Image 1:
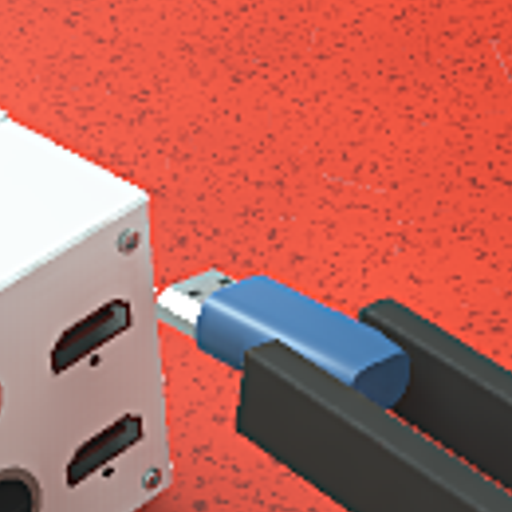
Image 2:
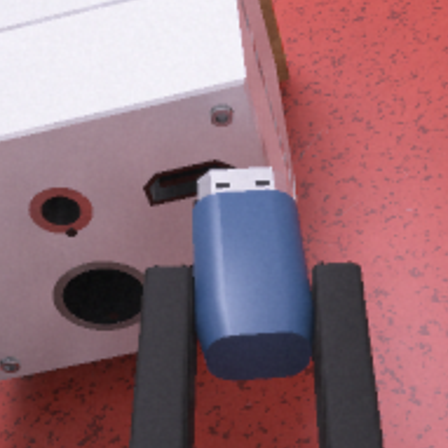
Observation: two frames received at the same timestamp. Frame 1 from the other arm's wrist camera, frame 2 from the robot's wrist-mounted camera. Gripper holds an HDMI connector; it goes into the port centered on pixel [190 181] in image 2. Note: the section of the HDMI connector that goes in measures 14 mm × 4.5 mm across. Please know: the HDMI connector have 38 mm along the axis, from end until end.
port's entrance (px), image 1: x=90, y=333
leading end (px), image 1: x=188, y=290
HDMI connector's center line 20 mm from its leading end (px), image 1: x=285, y=340
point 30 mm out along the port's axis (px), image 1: x=229, y=418
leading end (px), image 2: x=241, y=178
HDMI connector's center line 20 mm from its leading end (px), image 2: x=249, y=264
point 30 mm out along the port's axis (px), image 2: x=196, y=310
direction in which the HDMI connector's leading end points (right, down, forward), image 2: [-0.07, -0.64, 0.77]
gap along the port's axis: 11.8 mm
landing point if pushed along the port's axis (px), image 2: x=236, y=133
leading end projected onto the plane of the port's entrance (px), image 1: x=135, y=260
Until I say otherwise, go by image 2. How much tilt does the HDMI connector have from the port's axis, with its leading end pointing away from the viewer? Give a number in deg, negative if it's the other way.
+3
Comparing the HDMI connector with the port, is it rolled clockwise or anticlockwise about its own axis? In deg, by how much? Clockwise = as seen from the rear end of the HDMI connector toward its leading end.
12° clockwise
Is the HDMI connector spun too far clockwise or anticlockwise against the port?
clockwise
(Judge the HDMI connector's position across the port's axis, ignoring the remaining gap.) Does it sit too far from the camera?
No.
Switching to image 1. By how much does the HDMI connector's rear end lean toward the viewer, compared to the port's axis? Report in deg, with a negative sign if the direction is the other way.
+2
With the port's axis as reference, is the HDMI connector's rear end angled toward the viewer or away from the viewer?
toward
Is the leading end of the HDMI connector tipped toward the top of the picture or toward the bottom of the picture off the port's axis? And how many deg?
2° down
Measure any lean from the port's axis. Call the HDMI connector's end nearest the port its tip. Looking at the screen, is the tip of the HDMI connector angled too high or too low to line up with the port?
Too low
